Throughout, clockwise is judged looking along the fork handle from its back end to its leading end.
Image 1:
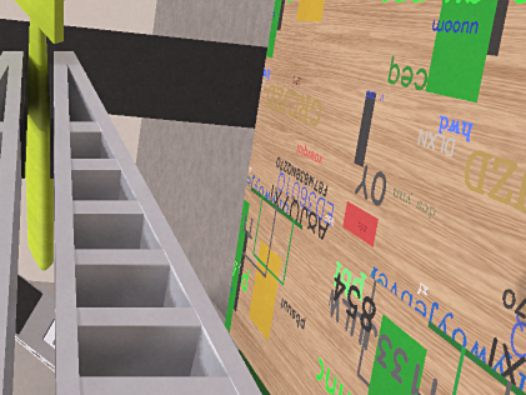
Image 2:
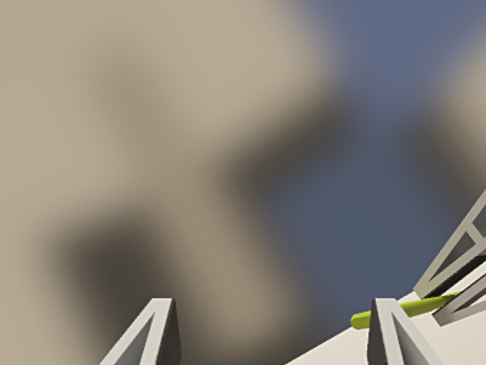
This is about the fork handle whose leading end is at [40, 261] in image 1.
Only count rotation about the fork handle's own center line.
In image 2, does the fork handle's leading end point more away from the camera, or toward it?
Toward
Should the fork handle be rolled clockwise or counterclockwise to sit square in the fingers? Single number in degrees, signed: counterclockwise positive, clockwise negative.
-27
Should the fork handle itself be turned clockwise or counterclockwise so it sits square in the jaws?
Clockwise
